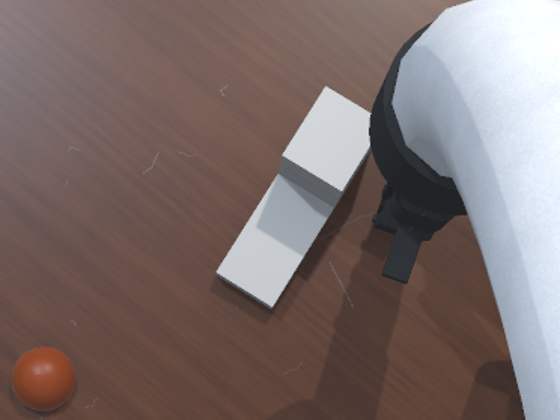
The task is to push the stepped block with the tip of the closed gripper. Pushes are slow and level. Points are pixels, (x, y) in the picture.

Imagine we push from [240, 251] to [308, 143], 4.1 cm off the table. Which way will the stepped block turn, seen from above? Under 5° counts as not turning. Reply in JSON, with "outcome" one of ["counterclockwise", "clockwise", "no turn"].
{"outcome": "clockwise"}
